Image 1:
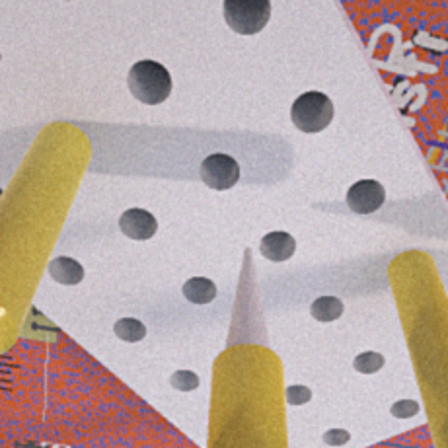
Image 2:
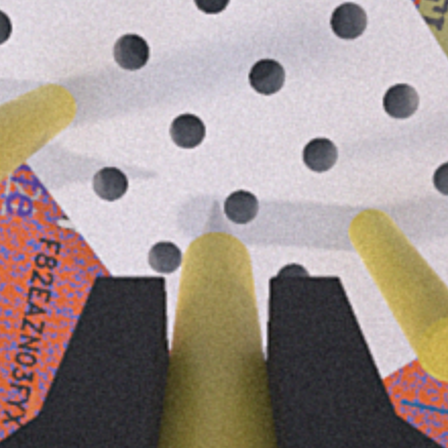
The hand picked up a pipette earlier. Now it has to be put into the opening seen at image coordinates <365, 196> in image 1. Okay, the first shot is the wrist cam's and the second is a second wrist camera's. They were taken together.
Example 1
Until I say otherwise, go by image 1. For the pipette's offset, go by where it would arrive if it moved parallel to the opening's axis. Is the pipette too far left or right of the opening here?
left
